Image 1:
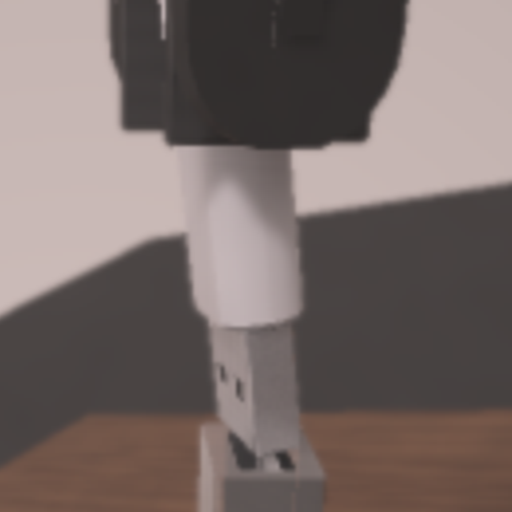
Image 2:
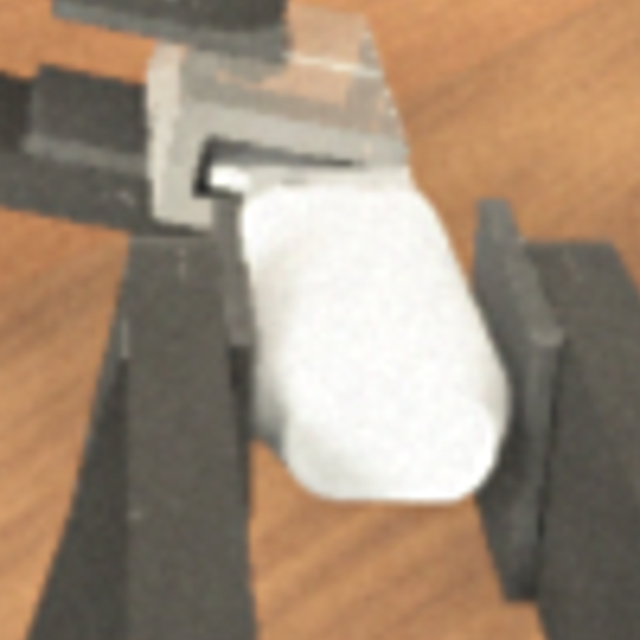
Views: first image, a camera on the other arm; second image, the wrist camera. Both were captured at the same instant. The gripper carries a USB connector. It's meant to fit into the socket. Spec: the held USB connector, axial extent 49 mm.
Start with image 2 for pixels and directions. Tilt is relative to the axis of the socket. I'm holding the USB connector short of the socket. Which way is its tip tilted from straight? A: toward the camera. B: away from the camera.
B
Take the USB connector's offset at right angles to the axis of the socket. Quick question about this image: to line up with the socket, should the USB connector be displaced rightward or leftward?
It should be displaced leftward.
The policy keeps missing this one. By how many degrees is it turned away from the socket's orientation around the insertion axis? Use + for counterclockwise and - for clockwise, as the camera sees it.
11.7°
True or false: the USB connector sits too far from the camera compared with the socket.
True
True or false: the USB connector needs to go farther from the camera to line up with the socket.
False
